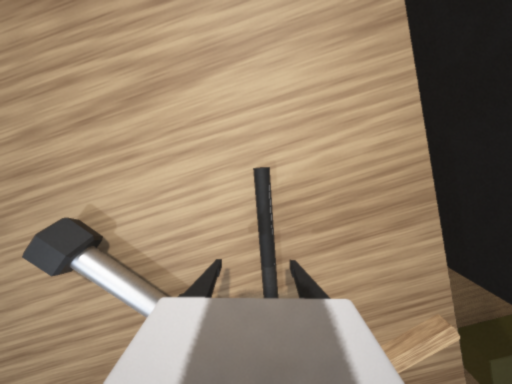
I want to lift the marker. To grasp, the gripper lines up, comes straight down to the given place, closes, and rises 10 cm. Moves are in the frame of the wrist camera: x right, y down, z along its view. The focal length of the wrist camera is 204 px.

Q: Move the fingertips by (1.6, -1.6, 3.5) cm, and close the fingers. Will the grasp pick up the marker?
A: Yes.
